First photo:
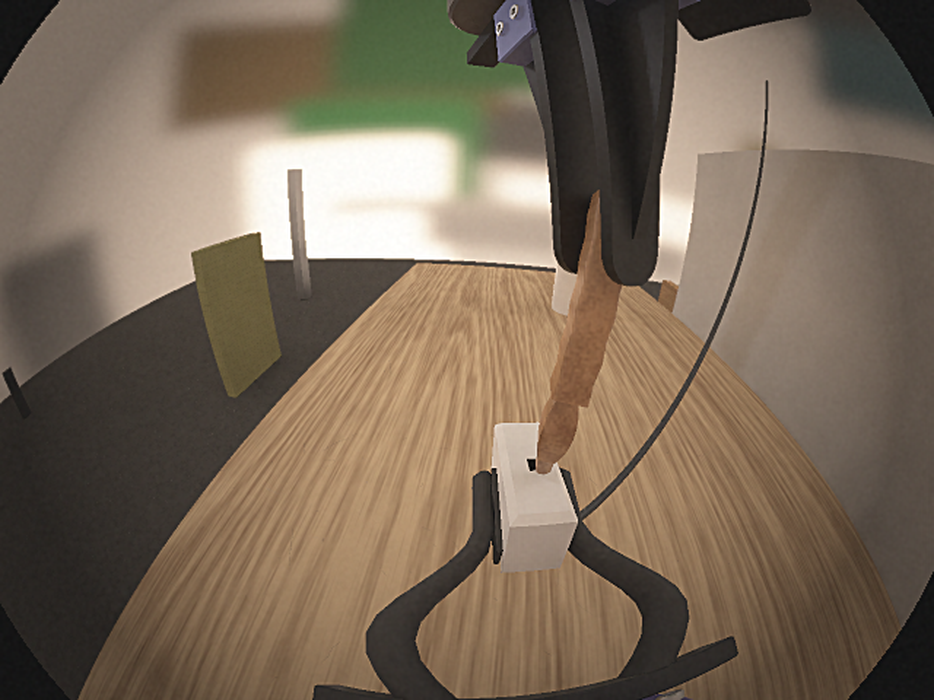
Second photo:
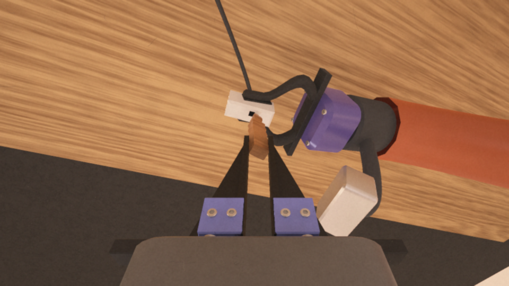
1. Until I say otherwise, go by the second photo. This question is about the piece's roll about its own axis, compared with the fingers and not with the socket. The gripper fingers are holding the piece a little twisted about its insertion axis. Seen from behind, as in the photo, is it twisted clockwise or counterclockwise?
Clockwise
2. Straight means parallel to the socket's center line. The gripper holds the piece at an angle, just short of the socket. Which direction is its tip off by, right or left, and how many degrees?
Left, 2 degrees
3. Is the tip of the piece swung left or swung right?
It's swung left.
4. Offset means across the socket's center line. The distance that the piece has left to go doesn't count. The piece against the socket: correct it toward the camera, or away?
toward the camera
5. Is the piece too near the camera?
No
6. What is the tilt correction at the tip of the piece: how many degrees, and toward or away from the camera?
8° toward the camera
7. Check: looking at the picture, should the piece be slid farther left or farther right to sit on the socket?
Farther left
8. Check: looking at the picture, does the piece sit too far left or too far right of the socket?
Too far right
